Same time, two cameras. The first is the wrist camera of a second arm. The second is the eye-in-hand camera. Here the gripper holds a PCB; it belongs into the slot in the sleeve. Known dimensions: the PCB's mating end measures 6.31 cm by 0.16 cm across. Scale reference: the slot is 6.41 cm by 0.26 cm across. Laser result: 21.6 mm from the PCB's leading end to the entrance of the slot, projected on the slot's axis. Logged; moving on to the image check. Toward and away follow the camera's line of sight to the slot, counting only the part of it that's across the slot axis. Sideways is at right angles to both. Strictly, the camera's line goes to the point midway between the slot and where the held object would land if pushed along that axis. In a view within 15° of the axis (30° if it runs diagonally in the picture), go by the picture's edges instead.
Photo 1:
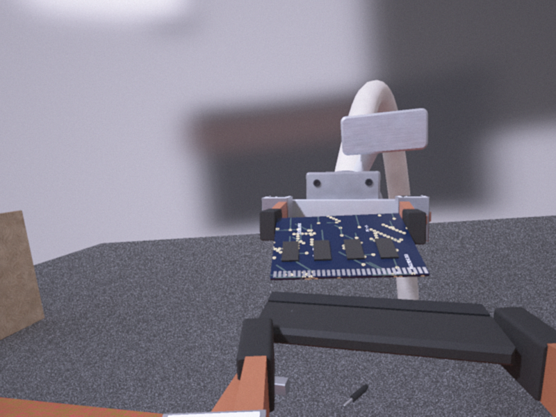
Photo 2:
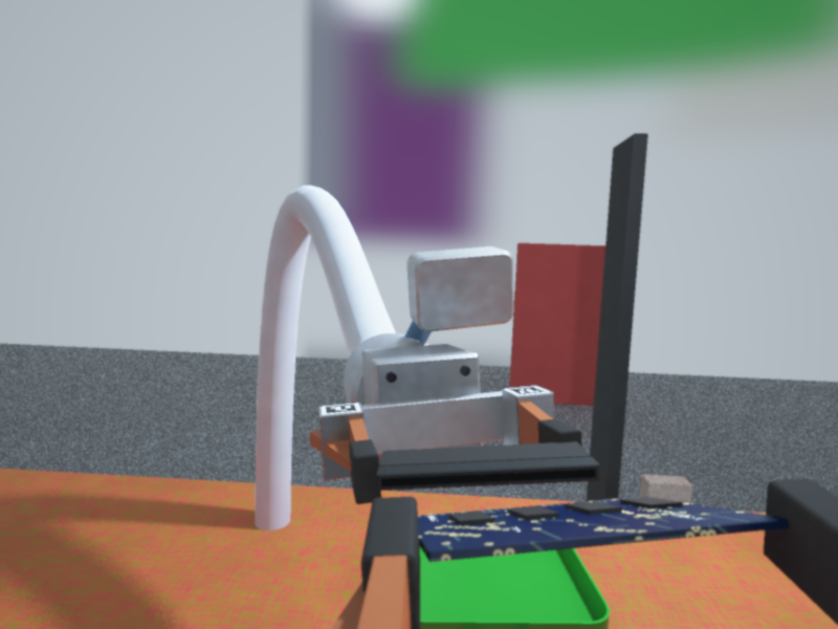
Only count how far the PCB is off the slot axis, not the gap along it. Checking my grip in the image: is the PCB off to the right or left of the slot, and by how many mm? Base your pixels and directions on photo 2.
Right, 7.0 mm
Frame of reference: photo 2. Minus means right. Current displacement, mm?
-7.0 mm
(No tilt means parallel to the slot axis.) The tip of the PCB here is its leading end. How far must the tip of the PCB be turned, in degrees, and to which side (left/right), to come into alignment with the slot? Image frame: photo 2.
13 degrees, right
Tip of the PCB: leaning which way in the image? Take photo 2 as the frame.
Left
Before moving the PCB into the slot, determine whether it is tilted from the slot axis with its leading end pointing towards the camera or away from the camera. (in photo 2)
away
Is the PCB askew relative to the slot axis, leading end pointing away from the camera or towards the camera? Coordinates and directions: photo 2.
away
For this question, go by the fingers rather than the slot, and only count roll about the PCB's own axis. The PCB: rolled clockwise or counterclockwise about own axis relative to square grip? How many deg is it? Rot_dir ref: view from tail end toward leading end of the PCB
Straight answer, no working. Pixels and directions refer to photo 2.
counterclockwise, 1°
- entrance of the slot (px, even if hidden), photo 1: [370, 303]
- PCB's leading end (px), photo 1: [348, 277]
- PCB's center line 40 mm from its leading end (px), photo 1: [338, 224]
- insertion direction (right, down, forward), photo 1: [-0.22, 0.20, -0.95]
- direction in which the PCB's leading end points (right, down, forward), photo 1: [-0.06, 0.49, -0.87]
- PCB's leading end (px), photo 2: [528, 509]
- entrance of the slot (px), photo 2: [488, 478]
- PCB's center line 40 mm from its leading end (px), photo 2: [597, 532]
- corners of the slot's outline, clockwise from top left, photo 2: [381, 478], [594, 469], [595, 477], [382, 487]
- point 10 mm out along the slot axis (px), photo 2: [492, 491]
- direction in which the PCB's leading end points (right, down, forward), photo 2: [-0.11, 0.27, 0.96]
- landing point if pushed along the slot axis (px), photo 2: [513, 477]
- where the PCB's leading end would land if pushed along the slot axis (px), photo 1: [347, 303]
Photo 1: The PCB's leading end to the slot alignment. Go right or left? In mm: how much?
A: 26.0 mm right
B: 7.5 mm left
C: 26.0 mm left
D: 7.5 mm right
D
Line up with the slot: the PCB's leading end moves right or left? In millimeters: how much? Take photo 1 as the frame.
right, 7.5 mm
